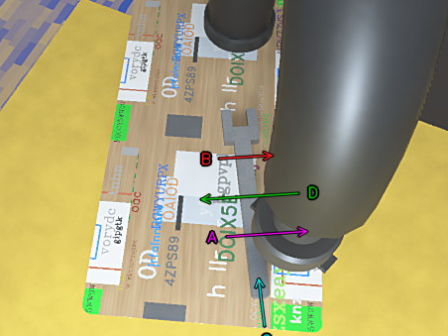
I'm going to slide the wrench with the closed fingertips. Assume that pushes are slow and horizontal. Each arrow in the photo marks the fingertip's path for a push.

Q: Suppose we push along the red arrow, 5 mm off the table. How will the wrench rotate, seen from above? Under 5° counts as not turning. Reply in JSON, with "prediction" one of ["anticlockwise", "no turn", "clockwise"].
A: {"prediction": "clockwise"}

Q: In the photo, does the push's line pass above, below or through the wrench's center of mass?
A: Above it

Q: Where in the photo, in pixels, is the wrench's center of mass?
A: (247, 188)

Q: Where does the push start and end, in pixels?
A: From (219, 158) to (271, 155)
